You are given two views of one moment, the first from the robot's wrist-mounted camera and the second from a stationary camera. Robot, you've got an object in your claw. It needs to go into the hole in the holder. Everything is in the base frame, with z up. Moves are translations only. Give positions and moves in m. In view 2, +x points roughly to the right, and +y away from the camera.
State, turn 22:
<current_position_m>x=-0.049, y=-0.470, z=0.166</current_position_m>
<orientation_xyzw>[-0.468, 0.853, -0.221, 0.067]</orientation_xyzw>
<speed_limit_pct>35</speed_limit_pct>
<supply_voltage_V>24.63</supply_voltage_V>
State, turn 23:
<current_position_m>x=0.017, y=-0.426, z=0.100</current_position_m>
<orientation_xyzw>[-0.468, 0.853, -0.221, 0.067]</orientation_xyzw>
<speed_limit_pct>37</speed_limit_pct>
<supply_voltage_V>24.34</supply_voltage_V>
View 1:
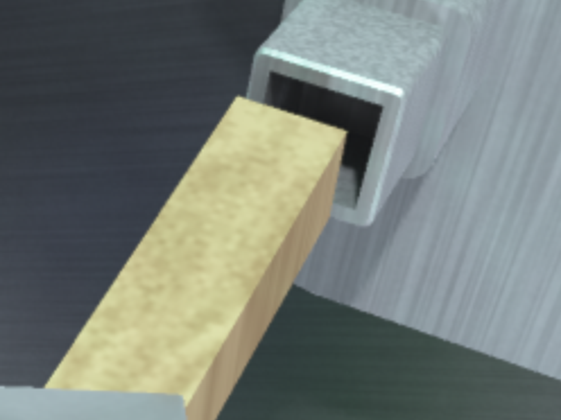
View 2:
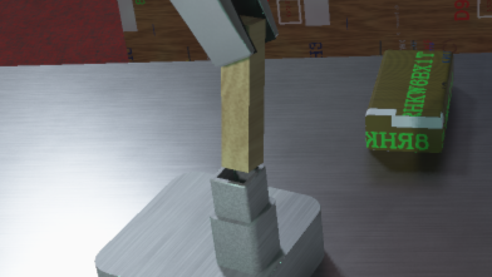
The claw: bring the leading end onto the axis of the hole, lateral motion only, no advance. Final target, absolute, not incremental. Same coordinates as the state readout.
x=0.015, y=-0.426, z=0.100
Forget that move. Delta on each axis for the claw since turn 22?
x=0.066, y=0.044, z=-0.066
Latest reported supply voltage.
24.34 V
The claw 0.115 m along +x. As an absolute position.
x=0.132, y=-0.426, z=0.100
